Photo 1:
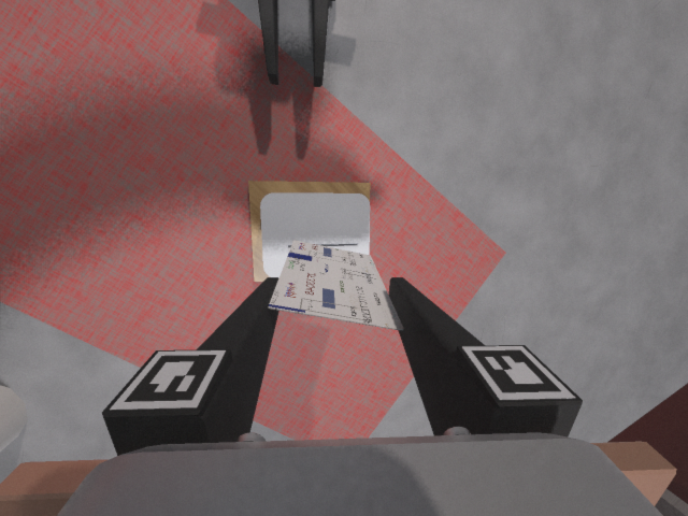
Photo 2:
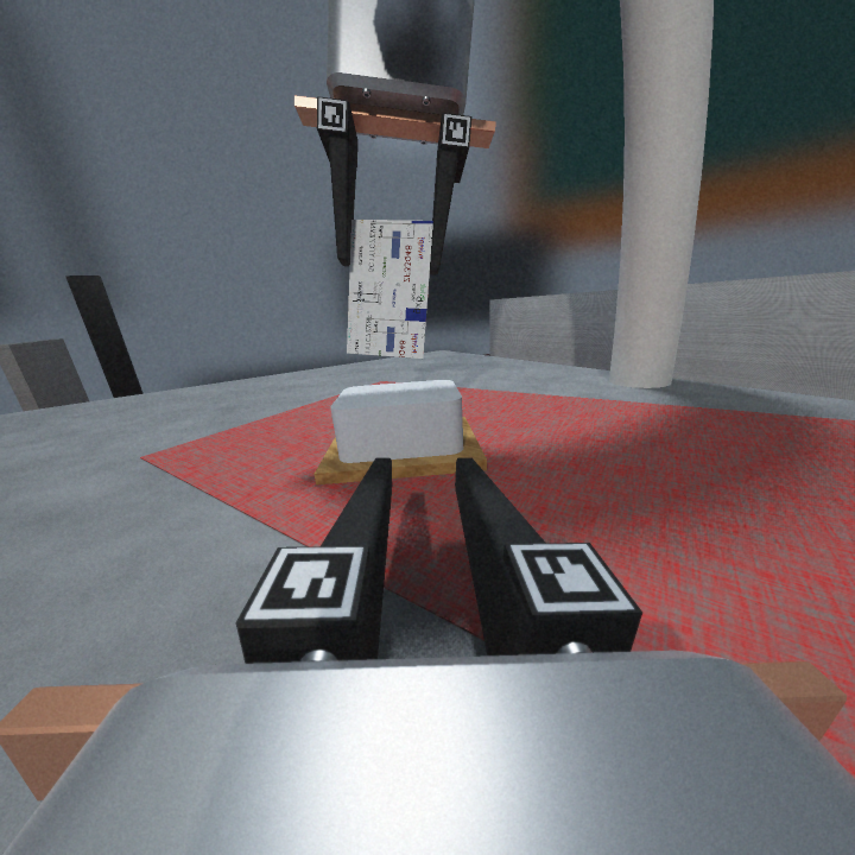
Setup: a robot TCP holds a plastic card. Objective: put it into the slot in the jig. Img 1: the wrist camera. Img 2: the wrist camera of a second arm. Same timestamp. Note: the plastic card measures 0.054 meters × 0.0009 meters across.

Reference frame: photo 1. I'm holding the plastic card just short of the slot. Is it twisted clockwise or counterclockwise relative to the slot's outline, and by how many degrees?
Clockwise, 11.6 degrees.
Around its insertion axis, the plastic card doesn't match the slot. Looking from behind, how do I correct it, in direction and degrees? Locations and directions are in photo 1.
Counter-clockwise by 11.6°
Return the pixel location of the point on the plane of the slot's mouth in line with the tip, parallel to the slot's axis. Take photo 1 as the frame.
[326, 243]
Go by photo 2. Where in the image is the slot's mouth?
[391, 390]
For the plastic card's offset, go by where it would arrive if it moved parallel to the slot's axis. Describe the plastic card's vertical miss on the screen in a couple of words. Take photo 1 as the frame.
Too far up
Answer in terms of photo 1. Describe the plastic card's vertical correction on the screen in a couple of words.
Move it down
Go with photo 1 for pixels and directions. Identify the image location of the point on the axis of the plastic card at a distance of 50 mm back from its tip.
[335, 279]
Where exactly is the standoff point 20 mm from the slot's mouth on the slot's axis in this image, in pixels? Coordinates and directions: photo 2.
[388, 362]
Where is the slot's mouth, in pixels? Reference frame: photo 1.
[323, 245]
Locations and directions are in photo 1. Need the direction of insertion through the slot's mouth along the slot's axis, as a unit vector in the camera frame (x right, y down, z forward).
[-0.20, -0.17, 0.97]
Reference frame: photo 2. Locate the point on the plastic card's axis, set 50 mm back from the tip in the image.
[388, 279]
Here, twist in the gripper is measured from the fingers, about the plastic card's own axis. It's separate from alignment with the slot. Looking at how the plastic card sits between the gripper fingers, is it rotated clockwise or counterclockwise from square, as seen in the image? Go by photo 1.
Clockwise
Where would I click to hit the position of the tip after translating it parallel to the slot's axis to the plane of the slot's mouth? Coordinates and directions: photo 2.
[388, 391]
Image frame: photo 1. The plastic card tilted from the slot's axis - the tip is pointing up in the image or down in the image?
up
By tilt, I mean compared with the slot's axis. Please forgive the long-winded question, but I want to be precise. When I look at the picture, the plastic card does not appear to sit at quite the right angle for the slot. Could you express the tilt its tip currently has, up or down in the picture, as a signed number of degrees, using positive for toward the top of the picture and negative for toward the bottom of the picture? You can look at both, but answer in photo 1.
+9.9°
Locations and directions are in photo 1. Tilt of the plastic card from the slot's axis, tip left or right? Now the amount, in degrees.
right, 8.6°
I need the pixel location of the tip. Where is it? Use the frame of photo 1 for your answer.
[332, 248]
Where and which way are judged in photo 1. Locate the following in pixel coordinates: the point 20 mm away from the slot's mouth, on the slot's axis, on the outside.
[328, 249]
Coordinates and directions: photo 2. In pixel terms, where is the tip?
[384, 356]
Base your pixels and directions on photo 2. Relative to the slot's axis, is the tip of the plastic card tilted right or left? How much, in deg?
left, 9.4°
